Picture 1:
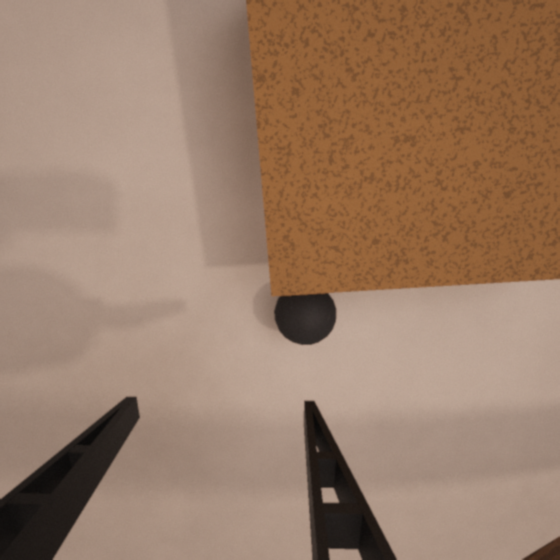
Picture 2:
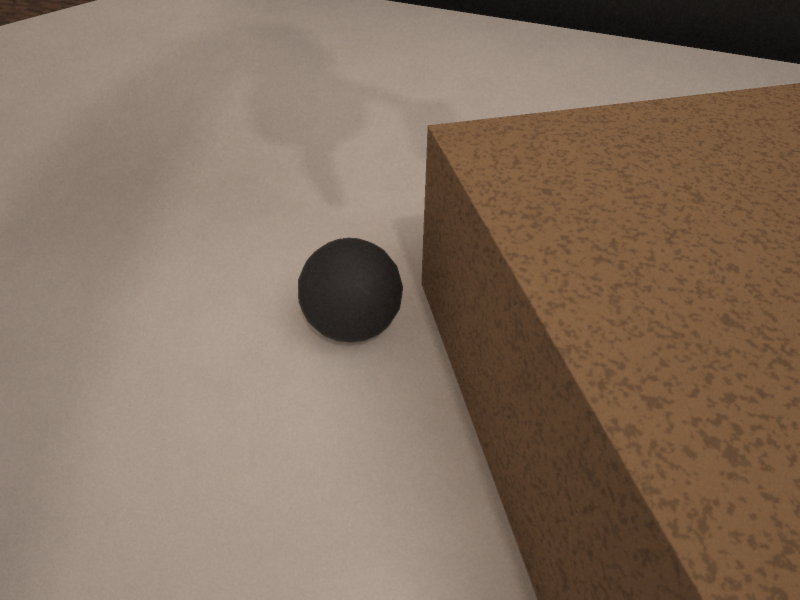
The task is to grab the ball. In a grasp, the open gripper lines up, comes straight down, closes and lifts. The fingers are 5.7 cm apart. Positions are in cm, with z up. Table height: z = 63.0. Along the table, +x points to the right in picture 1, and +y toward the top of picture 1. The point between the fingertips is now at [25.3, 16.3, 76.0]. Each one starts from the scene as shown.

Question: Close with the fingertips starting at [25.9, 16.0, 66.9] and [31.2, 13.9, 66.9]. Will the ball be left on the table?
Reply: Yes

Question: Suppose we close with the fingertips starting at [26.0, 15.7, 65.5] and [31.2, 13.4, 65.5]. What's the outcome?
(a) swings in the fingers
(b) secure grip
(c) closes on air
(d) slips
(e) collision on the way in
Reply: b

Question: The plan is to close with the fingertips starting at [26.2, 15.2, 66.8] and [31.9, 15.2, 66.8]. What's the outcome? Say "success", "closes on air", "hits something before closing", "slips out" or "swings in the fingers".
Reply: slips out

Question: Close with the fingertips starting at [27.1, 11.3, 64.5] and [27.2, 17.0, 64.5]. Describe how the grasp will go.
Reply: A finger hits the box on the way in.

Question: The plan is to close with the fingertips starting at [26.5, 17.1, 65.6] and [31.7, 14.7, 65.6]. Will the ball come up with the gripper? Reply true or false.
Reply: true

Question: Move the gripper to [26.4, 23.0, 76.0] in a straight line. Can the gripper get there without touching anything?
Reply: Yes

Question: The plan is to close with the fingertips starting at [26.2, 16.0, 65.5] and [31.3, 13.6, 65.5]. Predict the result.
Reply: It's held firmly, and lifts cleanly.

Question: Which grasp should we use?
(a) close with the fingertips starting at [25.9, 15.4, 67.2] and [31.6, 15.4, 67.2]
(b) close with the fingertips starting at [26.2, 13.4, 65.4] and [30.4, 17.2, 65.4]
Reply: (b)

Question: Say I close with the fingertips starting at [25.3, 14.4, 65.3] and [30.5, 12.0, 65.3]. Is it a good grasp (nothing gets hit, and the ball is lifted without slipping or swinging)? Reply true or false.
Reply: false

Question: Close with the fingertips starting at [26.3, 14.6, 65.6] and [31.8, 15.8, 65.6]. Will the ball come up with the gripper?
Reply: Yes

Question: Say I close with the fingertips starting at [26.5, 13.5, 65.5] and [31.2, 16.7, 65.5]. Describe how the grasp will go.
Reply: It's held firmly, and lifts cleanly.
